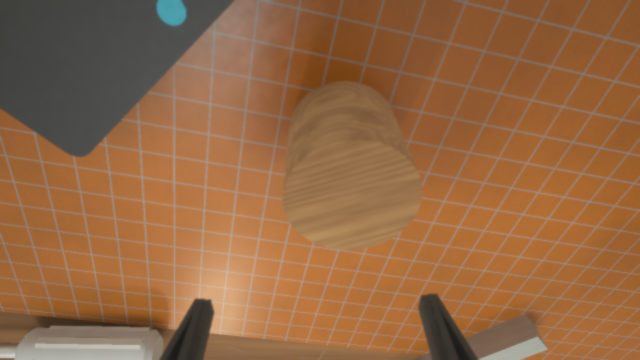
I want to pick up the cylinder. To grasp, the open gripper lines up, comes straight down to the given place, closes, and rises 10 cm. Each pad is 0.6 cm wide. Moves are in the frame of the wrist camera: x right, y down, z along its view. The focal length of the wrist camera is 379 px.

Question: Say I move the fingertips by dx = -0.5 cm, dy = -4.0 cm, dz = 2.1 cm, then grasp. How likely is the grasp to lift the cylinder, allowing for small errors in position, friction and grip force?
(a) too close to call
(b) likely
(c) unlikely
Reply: c

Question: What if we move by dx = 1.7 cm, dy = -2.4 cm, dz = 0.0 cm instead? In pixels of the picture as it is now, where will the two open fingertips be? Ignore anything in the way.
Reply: (281, 212) and (486, 208)

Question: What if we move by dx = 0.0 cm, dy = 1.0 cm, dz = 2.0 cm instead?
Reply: (231, 317) and (402, 313)

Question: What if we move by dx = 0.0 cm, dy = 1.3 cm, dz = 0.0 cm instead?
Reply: (213, 353) and (419, 349)

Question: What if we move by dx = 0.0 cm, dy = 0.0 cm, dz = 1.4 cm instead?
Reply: (226, 289) and (406, 285)

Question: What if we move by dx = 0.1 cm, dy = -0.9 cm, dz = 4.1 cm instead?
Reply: (247, 242) and (391, 239)
